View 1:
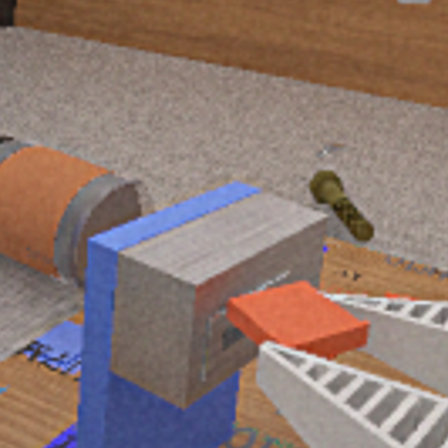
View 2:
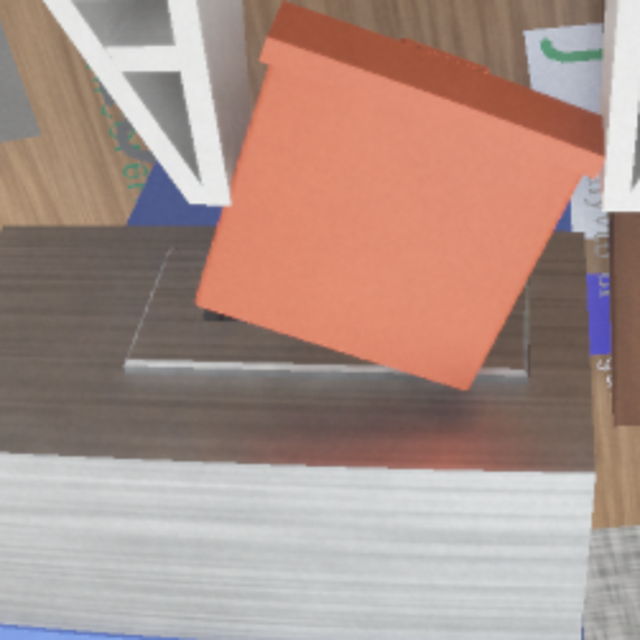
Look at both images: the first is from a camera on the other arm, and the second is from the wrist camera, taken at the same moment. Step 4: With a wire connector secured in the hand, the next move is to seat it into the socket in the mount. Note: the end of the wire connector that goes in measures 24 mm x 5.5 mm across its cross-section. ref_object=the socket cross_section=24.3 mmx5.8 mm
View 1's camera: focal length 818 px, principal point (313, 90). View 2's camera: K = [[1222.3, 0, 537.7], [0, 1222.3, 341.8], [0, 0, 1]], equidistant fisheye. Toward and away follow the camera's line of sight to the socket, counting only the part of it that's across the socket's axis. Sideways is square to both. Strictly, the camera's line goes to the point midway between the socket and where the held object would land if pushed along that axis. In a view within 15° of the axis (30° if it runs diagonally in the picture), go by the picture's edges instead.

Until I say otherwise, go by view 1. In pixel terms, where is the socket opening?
(250, 323)
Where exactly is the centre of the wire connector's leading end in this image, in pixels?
(266, 298)
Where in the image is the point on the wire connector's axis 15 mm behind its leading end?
(300, 325)
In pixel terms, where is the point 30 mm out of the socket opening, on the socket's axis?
(347, 366)
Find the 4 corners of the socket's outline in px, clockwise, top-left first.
(223, 331), (276, 297), (274, 316), (221, 351)
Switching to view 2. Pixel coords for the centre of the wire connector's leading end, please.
(336, 329)
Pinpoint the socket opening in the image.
(333, 303)
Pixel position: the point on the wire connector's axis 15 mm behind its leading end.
(393, 191)
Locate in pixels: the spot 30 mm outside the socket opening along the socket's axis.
(307, 8)
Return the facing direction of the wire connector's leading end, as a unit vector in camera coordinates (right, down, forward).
[-0.39, 0.70, 0.60]
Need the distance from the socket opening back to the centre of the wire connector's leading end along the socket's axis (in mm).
5.4
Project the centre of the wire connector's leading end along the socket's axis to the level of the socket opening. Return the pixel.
(341, 377)
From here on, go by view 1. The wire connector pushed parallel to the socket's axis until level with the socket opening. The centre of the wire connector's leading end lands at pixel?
(249, 291)
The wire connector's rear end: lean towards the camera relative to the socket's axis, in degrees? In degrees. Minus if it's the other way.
+19
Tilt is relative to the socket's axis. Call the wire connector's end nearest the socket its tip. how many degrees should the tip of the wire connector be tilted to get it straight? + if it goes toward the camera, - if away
+19°
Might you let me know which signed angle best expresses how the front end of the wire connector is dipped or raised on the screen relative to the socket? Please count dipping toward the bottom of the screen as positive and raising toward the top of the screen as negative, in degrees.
-11°
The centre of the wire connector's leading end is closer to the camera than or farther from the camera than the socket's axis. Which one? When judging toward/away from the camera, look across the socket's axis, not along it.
closer
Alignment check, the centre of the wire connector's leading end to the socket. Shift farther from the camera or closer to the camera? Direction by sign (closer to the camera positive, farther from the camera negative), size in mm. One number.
-7.3
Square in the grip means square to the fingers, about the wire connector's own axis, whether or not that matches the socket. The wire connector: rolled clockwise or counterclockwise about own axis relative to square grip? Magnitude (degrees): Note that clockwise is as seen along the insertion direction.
0 deg
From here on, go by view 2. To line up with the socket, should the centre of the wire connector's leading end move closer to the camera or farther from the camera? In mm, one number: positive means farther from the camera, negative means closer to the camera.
+10.4
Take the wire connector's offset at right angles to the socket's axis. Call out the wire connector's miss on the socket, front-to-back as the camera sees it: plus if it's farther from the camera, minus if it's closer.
-10.4 mm
